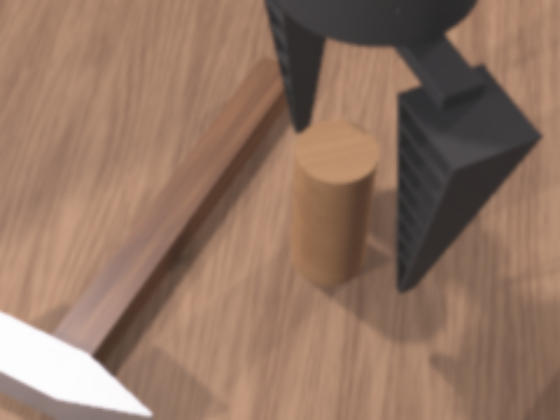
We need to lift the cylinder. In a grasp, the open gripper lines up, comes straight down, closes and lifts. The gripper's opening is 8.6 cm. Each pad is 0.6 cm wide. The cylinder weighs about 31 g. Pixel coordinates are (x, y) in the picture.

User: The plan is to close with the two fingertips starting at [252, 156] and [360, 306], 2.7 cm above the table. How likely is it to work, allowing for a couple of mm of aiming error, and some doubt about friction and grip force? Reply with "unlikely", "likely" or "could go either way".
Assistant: could go either way
